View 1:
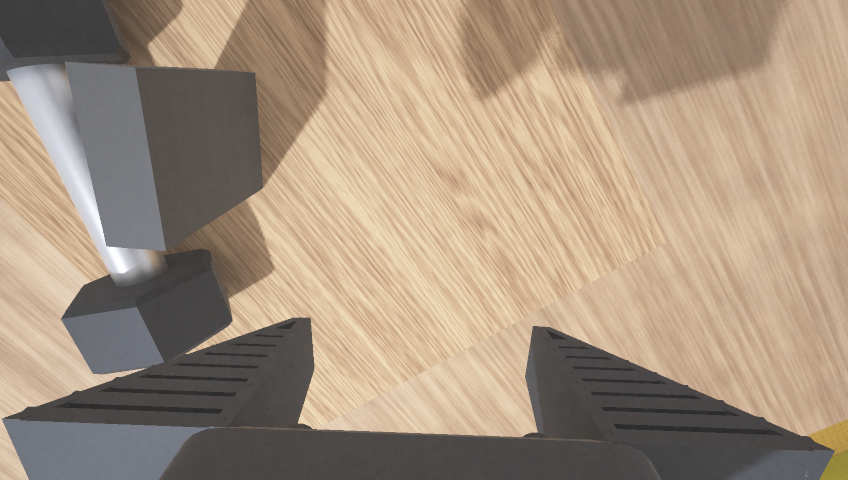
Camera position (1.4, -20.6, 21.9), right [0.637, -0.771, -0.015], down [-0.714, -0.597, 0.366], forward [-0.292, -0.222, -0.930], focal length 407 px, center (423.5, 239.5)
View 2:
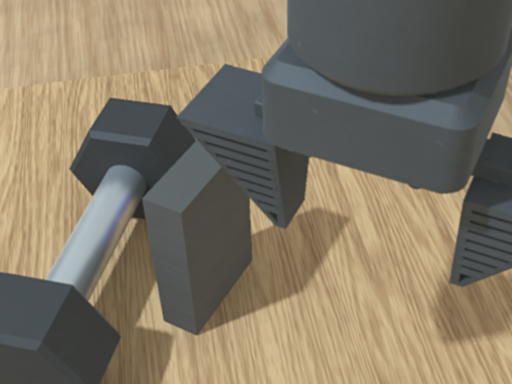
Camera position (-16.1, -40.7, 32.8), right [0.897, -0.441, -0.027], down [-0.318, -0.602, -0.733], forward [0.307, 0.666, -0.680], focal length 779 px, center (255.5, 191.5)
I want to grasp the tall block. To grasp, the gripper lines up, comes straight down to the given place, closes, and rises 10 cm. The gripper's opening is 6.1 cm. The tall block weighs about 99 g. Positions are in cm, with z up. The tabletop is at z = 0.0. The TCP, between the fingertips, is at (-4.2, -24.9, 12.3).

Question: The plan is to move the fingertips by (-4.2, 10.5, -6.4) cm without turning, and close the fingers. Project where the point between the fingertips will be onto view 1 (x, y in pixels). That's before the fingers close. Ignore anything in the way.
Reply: (155, 176)

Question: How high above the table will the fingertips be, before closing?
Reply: 5.9 cm

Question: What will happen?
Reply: It's held firmly, and lifts cleanly.

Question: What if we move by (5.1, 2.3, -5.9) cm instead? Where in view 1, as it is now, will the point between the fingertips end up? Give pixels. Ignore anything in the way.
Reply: (464, 128)

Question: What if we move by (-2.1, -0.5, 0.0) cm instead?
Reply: (388, 402)

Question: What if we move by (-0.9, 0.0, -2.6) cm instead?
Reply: (406, 317)

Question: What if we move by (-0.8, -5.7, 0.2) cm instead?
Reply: (544, 466)
